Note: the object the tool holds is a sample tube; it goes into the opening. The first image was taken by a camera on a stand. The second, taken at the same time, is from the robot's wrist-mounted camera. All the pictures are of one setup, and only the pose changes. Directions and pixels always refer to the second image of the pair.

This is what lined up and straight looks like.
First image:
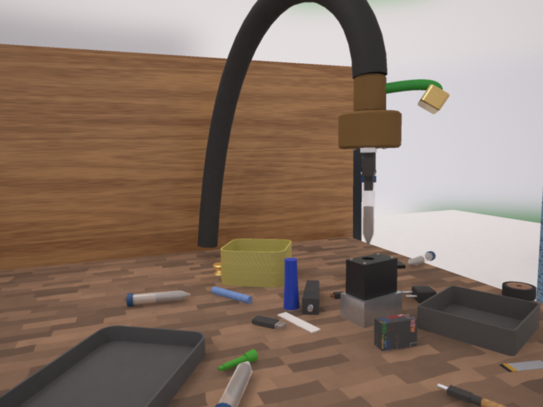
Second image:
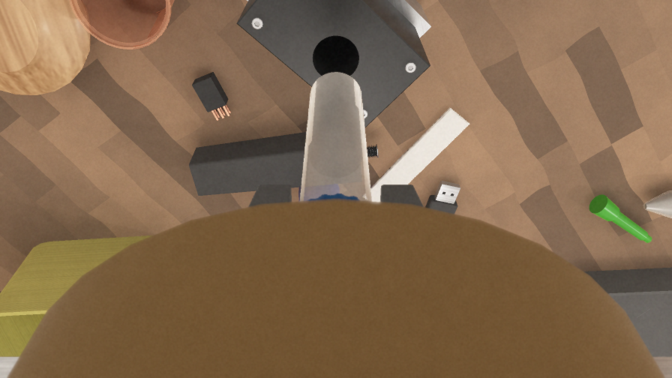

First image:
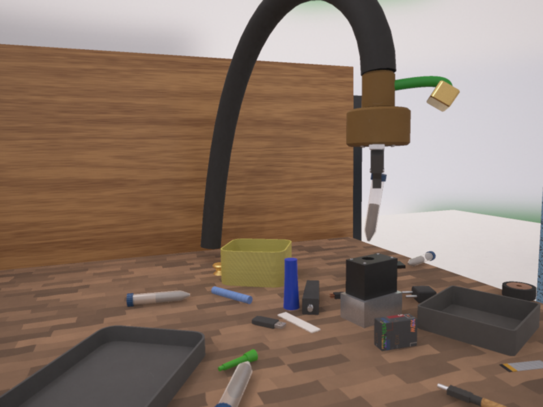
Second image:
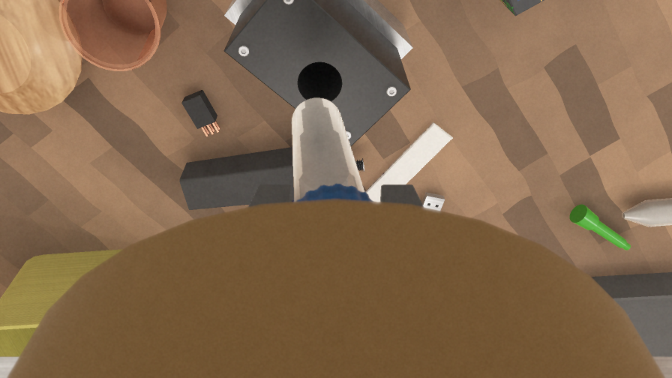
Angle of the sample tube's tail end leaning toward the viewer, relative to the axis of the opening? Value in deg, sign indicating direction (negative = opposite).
8

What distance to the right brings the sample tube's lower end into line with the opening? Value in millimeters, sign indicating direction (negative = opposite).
1.7

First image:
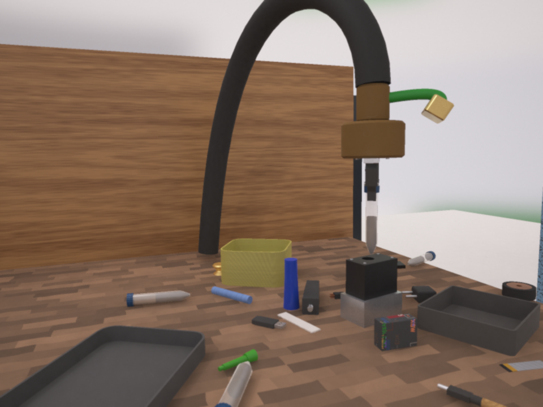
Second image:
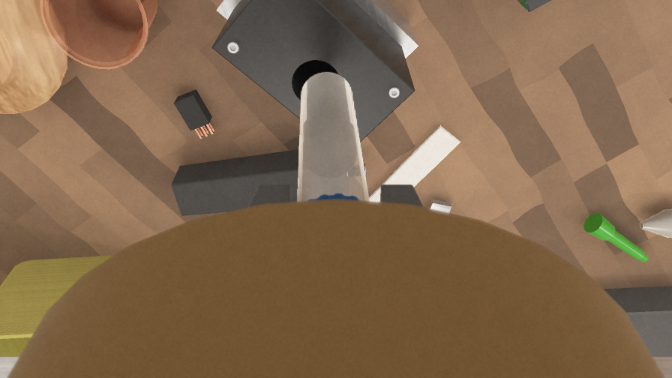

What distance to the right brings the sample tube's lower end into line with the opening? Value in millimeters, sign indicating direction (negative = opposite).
-3.2
